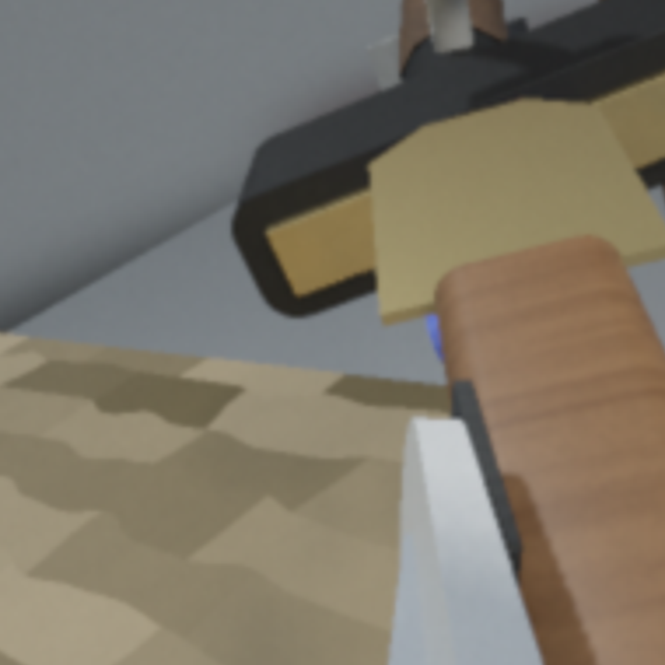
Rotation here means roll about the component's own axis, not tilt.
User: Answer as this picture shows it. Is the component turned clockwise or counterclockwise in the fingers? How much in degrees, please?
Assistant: counterclockwise, 18°
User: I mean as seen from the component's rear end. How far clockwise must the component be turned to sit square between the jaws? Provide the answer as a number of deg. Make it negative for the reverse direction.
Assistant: 18
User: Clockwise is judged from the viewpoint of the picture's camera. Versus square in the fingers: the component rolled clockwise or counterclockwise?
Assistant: counterclockwise
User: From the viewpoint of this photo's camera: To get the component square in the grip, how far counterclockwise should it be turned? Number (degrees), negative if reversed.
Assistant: -18
